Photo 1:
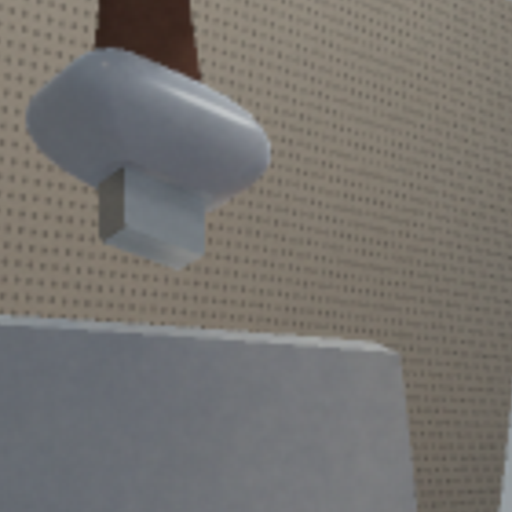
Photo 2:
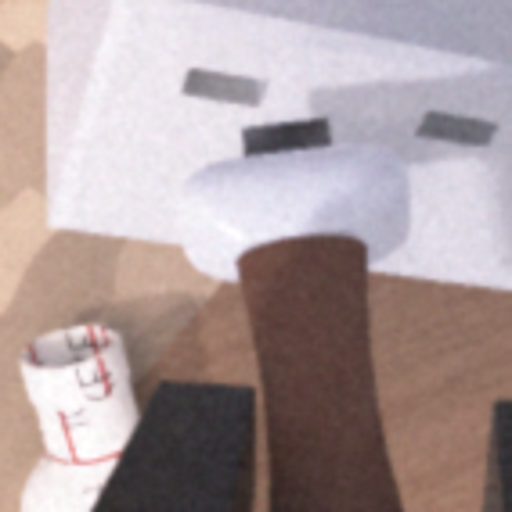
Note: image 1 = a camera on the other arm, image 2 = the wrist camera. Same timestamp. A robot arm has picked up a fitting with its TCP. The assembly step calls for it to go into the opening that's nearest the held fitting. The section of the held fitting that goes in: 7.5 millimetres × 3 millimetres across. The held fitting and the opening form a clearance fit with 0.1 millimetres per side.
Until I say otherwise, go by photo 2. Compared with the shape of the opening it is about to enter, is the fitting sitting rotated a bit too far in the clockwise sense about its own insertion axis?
No
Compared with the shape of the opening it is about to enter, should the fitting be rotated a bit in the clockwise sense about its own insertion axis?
Yes
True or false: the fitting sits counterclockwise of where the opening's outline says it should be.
True.
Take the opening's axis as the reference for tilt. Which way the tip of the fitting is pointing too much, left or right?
It points too much to the right.
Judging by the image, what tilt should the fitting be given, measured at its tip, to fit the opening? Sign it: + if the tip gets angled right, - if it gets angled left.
-3°
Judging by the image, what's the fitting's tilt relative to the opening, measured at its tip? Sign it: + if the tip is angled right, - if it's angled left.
3°
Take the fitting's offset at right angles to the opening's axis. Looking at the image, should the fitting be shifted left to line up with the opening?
Yes
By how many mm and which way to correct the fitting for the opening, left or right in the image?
4.6 mm left
